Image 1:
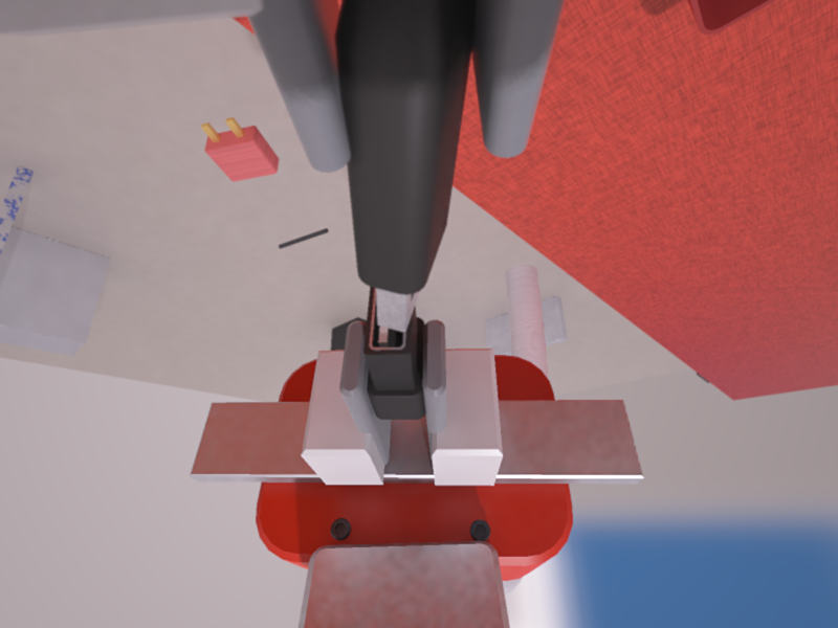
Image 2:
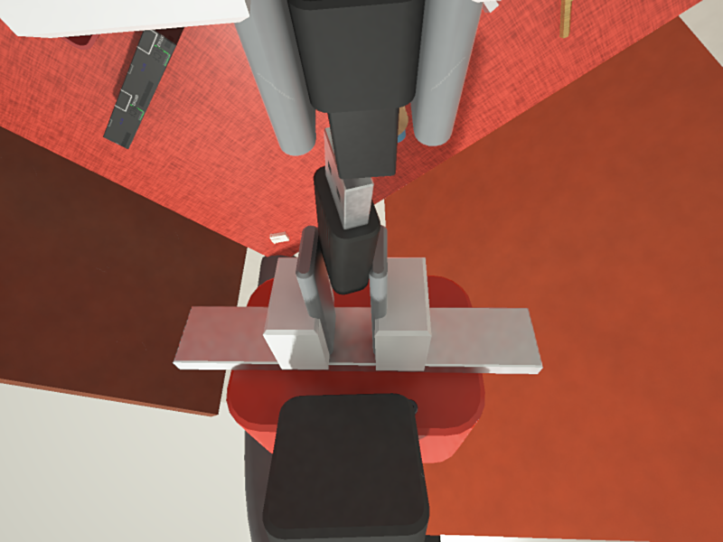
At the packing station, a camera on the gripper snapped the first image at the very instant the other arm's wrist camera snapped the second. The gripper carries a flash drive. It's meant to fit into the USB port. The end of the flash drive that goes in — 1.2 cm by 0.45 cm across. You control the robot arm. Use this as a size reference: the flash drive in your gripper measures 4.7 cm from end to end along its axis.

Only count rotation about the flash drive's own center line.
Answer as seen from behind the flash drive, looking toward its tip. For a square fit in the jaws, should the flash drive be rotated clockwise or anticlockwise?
Anticlockwise
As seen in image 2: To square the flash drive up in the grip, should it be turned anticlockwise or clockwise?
Clockwise
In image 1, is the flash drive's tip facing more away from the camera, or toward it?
Away
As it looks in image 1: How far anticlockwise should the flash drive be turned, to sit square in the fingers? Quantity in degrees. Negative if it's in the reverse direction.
18
